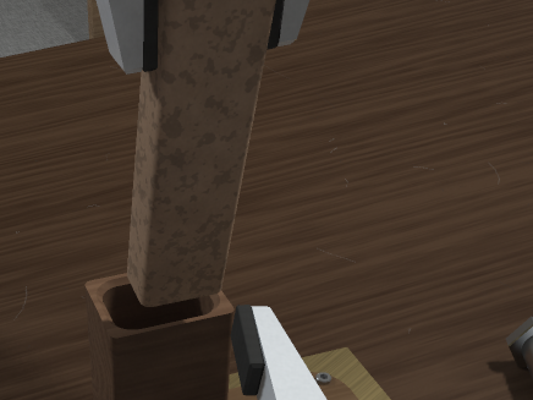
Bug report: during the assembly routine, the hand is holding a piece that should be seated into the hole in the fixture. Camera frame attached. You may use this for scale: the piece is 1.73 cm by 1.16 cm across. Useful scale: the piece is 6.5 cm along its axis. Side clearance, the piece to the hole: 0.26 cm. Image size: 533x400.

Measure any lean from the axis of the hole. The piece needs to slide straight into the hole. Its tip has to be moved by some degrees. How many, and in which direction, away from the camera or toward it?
8 degrees, toward the camera.
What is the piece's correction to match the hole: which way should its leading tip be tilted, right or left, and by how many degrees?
Right, 5 degrees
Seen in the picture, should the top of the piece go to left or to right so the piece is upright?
left
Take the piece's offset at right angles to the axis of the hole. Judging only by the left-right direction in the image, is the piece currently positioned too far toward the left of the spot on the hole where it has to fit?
No
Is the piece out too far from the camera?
No
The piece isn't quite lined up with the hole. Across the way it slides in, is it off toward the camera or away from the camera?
toward
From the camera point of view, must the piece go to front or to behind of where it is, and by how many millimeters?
To behind, 8 mm
